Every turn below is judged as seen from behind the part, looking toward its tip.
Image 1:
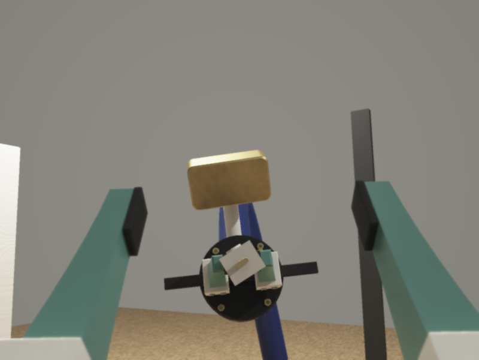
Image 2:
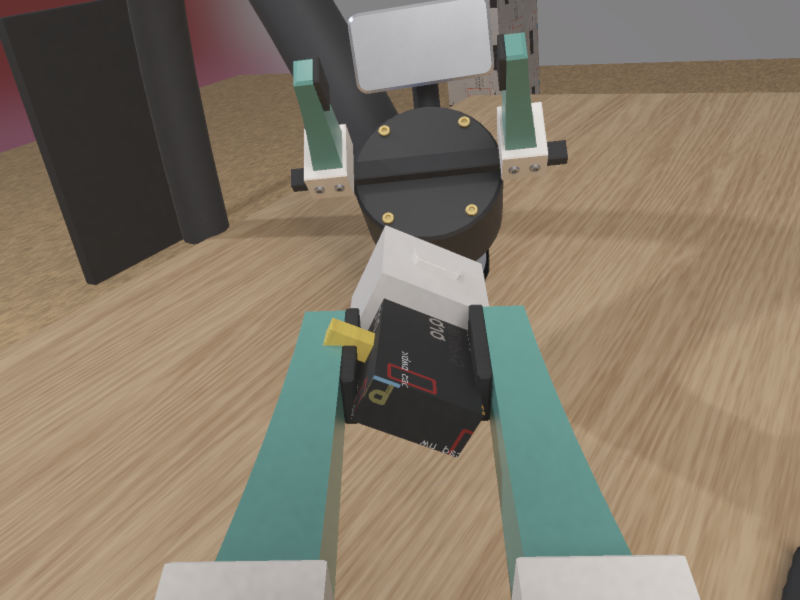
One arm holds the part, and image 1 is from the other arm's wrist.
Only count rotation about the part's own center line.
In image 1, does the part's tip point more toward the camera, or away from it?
Toward
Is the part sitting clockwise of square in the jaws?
Yes
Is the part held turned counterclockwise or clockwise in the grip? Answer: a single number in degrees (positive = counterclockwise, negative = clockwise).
-25.7
